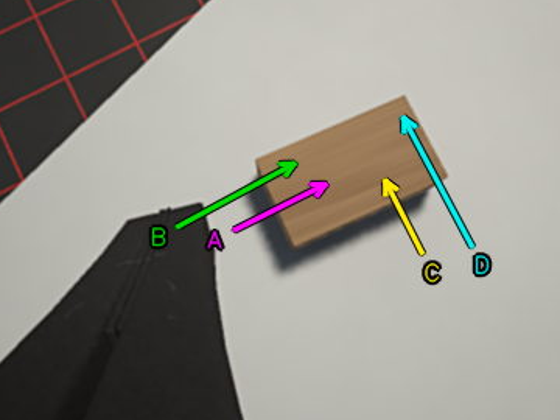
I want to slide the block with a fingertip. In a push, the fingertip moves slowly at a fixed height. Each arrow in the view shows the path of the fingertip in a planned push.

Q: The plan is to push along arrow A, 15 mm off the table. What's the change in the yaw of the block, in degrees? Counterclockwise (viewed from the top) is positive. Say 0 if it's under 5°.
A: 0
